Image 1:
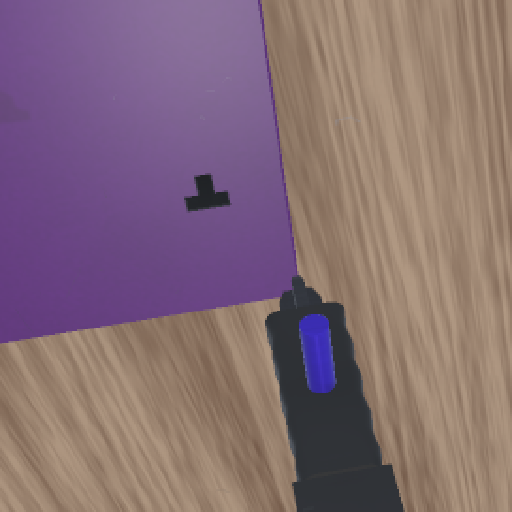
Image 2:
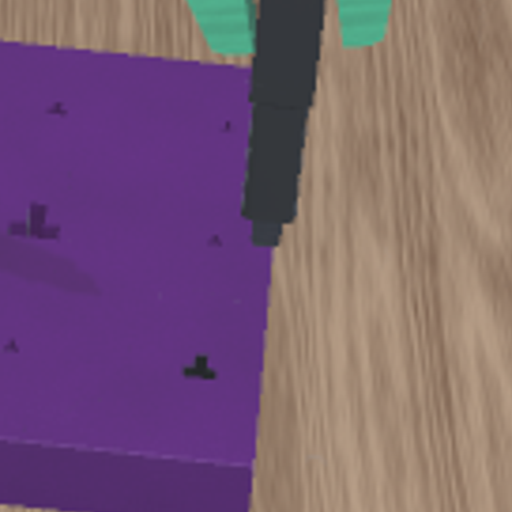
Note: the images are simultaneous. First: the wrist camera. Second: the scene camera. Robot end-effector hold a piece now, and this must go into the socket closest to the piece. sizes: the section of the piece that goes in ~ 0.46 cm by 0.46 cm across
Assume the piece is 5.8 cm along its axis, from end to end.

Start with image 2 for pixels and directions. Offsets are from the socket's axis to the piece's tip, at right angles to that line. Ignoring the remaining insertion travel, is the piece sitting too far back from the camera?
Yes.

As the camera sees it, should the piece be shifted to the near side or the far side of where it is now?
the near side

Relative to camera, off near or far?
Far

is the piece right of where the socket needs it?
yes

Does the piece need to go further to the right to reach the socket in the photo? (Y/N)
N

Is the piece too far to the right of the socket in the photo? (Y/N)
Y
